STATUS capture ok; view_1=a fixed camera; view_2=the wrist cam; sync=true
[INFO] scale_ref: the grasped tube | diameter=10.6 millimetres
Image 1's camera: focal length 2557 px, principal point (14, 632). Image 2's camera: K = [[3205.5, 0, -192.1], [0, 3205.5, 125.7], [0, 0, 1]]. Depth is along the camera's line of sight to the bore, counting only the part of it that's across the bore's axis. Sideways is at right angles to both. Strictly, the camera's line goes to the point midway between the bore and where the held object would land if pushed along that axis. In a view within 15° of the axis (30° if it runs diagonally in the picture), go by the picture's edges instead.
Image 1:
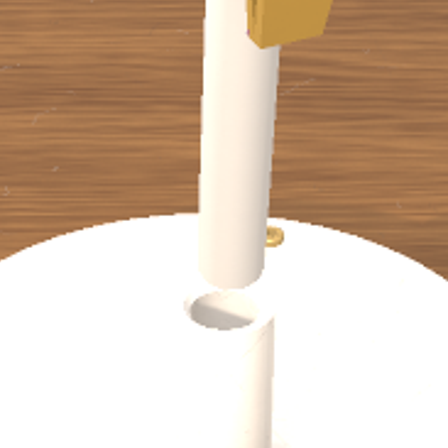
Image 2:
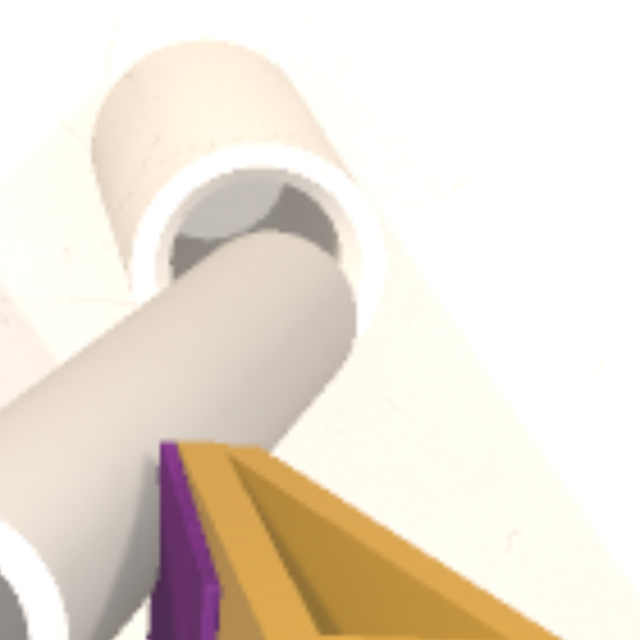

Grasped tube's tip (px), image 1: (230, 263)
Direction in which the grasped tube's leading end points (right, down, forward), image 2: [0.30, -0.09, 0.95]
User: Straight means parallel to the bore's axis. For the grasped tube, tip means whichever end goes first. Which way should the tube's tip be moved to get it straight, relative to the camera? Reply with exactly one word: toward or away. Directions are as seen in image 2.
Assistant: toward
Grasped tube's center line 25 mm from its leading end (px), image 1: (236, 163)
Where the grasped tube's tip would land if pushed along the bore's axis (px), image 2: (255, 280)
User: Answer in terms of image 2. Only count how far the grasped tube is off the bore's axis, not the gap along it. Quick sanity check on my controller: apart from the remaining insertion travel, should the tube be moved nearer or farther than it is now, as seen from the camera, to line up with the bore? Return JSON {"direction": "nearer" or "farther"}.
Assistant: {"direction": "nearer"}
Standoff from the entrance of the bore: 8 mm
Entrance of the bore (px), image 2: (258, 267)
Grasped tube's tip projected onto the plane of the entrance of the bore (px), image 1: (230, 304)
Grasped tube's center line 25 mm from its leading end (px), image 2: (198, 385)
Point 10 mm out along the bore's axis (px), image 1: (225, 253)
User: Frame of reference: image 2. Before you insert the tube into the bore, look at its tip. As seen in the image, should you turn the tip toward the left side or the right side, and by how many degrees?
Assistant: The left side, 12 degrees
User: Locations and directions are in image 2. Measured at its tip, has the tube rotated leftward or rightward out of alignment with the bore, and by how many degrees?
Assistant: Rightward, 12°
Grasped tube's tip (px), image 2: (271, 316)
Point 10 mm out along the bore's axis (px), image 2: (278, 311)
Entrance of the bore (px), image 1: (224, 305)
